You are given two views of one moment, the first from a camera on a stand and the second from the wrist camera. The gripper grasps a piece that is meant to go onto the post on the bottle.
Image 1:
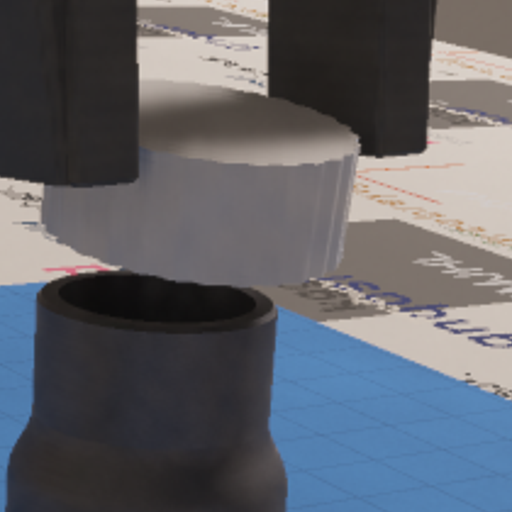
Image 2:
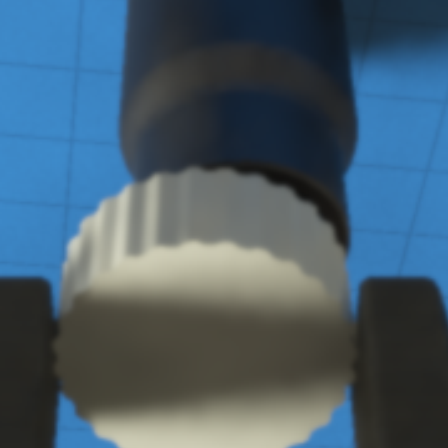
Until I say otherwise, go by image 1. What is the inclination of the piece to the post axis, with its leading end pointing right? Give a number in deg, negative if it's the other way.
-4
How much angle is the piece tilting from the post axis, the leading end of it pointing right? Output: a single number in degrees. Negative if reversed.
-4
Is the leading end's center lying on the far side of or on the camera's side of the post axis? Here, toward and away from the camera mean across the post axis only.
Far side
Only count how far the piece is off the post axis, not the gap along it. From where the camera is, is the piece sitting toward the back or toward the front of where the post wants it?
back
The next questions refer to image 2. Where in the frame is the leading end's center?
(205, 283)
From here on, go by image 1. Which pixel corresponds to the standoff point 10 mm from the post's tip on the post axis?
(163, 196)
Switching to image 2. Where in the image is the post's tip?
(241, 245)
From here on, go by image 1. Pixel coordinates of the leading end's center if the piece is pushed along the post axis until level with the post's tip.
(188, 293)
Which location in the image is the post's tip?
(157, 297)
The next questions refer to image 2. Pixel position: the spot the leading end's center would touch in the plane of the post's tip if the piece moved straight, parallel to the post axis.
(205, 244)
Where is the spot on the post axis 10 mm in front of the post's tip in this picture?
(243, 314)
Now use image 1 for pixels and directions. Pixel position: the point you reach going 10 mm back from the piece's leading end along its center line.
(204, 136)
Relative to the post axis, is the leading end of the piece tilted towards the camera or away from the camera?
Away
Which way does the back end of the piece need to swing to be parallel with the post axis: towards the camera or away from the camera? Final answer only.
Away
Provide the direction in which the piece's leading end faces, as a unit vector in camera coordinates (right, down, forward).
[-0.14, 0.88, 0.45]
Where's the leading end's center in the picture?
(191, 236)
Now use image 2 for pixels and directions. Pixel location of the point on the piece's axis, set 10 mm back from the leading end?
(205, 349)
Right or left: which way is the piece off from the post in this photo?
It's off to the left.
